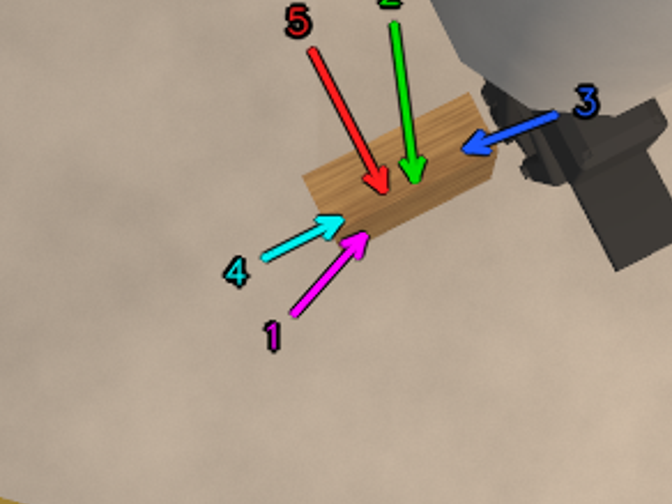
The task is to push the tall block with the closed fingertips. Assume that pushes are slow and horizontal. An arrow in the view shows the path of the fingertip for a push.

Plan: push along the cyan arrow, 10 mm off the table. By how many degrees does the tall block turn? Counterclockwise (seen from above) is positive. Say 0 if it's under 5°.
0
